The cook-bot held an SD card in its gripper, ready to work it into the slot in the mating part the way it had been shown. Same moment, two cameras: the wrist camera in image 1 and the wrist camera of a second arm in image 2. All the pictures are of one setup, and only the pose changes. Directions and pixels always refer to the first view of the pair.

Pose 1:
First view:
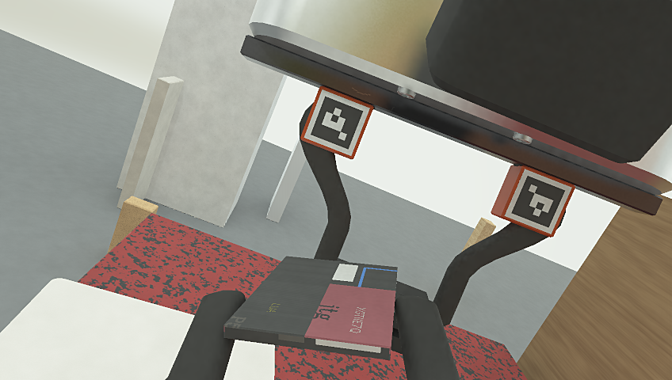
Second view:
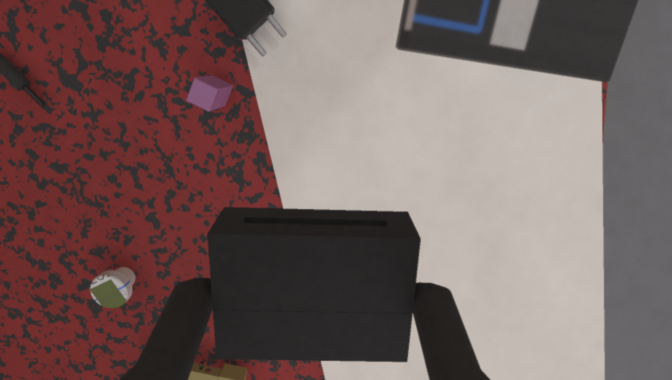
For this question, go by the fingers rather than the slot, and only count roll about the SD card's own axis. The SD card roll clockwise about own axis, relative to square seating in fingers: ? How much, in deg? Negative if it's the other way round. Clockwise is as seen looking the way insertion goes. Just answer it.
0

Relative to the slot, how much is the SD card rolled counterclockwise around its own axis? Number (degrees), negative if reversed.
19

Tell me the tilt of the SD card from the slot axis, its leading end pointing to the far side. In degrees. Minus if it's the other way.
3

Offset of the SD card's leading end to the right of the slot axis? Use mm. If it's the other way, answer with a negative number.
-9.1

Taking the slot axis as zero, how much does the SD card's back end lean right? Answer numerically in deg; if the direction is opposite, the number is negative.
-6

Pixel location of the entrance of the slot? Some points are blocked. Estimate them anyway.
(376, 325)

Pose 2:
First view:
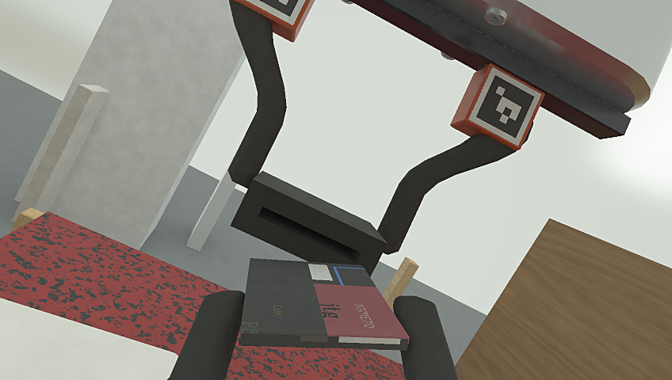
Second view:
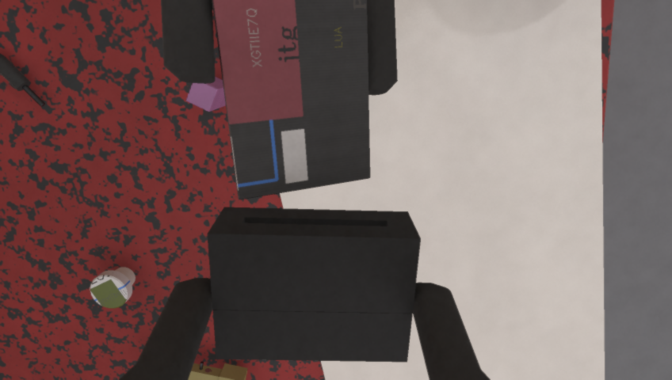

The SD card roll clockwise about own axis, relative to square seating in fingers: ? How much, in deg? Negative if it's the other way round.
5

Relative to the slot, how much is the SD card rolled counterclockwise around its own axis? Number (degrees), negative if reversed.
20

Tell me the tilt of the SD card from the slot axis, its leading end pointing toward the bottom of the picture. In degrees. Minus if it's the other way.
-2

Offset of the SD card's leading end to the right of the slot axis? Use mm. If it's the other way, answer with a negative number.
-0.9

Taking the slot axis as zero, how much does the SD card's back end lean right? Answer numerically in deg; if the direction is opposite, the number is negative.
4

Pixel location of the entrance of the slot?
(310, 234)

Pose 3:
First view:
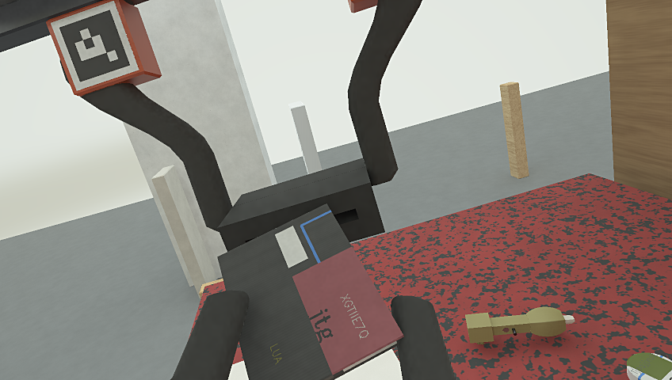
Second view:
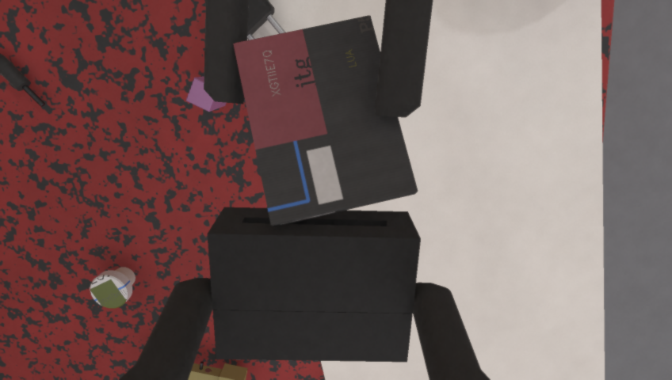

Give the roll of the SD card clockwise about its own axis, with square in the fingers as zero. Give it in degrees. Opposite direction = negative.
-17

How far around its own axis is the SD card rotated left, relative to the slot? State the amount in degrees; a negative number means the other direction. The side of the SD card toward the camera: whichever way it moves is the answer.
3

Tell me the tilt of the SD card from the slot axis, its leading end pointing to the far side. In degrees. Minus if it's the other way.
-17

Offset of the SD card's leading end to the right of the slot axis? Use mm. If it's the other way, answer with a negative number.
-5.2

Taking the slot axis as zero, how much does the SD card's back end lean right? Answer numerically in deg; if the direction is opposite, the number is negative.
28

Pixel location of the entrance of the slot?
(301, 230)

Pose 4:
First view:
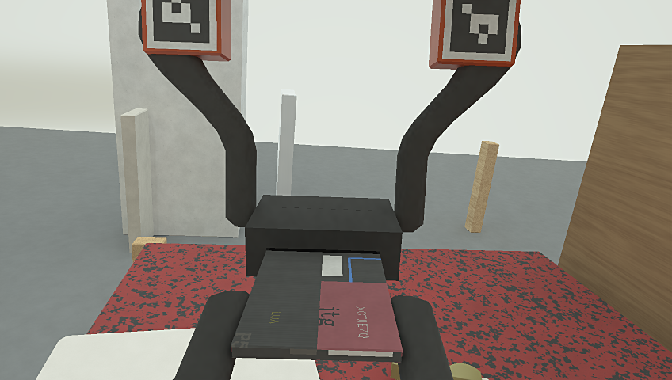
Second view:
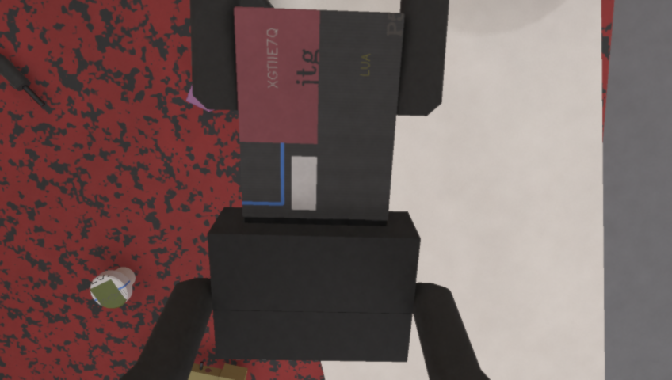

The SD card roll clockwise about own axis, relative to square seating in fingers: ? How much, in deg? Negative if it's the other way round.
0

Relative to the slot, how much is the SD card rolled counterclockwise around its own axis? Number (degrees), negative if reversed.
0

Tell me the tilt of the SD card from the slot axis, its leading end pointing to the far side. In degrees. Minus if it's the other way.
0

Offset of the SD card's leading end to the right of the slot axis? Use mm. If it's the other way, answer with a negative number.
0.0

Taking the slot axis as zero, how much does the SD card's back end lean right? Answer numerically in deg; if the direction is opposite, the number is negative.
0

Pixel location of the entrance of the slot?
(323, 254)
